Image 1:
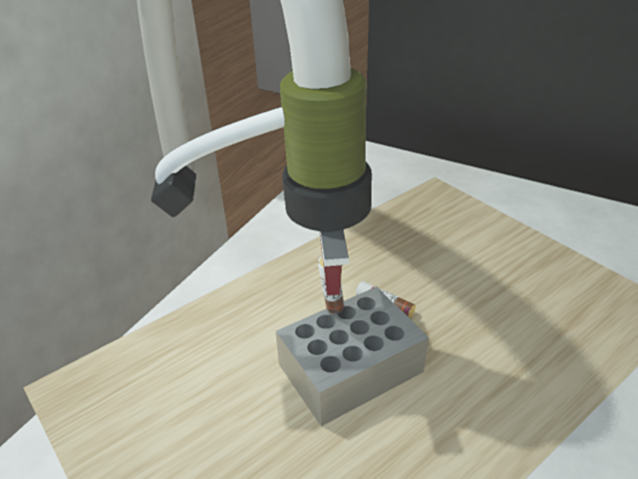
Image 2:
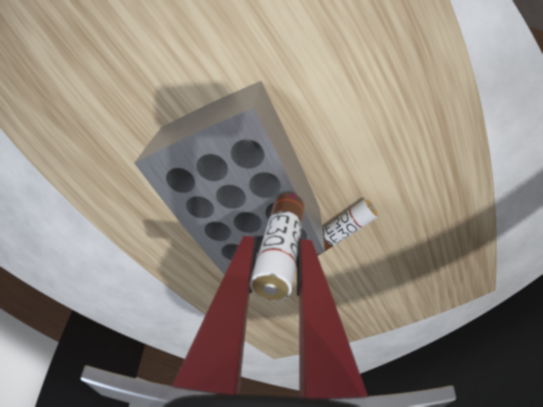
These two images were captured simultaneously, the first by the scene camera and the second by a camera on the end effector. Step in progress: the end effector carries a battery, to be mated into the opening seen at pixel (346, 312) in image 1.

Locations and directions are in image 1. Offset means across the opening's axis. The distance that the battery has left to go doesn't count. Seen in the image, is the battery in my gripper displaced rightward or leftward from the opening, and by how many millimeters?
Leftward, 11.0 mm
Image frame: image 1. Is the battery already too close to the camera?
No
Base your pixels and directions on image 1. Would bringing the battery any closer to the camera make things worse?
No
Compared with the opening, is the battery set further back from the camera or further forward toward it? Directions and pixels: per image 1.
Further back
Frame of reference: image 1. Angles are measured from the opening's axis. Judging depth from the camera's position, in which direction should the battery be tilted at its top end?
Away from the camera's position
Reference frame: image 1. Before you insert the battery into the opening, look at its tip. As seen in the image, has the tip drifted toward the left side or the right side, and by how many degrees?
The right side, 4.9 degrees
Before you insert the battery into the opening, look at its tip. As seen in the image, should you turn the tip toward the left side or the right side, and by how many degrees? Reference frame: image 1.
The left side, 4.9 degrees
